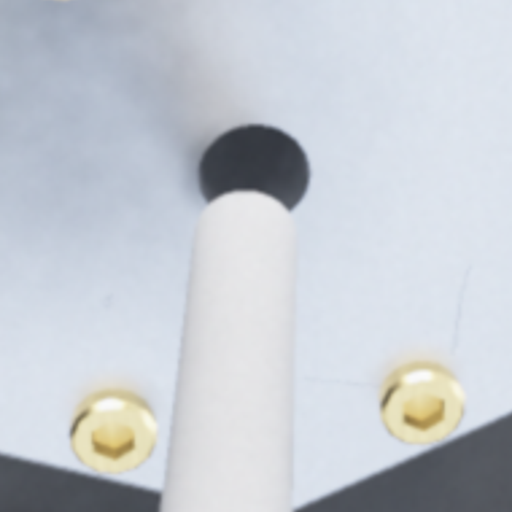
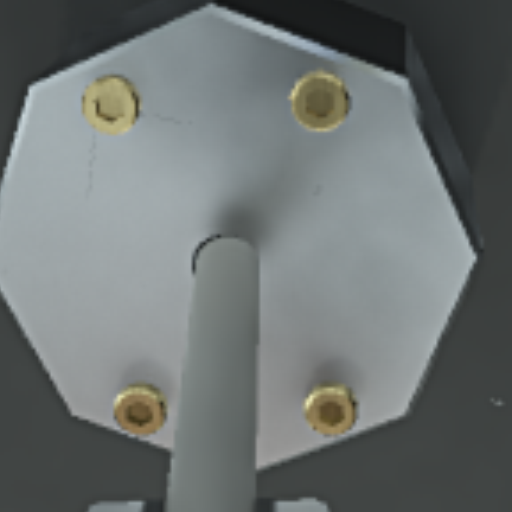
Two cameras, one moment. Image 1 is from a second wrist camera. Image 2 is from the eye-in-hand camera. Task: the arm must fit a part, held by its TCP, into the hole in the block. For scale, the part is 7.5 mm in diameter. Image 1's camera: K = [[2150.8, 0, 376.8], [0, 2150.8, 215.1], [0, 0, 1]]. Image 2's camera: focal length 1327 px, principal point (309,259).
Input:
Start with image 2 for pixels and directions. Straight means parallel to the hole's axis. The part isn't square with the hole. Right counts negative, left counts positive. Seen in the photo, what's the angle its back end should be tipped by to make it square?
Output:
6°
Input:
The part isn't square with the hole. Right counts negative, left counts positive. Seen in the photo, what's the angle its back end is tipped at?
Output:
-6°
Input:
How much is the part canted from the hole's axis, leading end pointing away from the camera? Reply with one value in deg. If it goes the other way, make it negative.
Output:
-1
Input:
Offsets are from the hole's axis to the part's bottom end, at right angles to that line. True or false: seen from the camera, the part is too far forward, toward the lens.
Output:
True
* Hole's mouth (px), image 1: (254,175)
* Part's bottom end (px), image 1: (245,239)
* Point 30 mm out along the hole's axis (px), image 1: (285,391)
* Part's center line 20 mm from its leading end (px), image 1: (236,374)
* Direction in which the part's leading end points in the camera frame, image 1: [-0.03, -0.42, 0.91]
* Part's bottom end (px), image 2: (227,266)
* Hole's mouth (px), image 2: (225,266)
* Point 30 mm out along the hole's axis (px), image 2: (188,381)
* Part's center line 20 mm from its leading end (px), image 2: (222,349)
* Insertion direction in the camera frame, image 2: [0.06, -0.38, 0.92]
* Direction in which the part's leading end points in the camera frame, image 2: [-0.03, -0.42, 0.91]
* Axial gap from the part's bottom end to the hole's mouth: 0.55 cm
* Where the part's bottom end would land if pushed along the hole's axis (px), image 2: (233,248)
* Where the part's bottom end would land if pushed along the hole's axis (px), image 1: (241,204)
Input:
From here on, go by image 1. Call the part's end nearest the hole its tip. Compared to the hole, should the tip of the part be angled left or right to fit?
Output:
Left.
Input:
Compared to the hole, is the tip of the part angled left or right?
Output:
Right.
